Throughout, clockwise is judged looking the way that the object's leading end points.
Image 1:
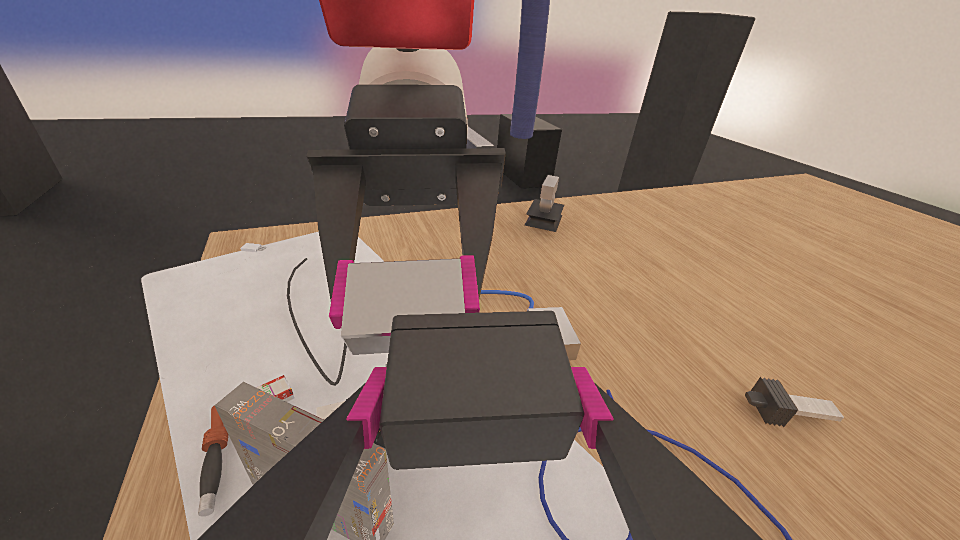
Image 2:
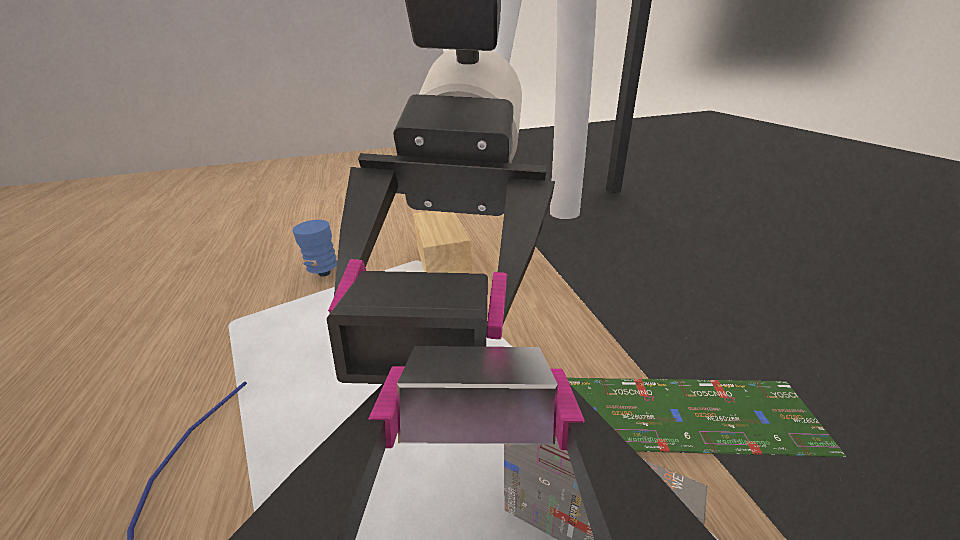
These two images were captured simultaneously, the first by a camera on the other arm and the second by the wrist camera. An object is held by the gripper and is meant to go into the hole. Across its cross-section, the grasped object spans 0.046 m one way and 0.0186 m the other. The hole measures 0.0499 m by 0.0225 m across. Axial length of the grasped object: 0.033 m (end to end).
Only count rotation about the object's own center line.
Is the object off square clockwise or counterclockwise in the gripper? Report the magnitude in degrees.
0°
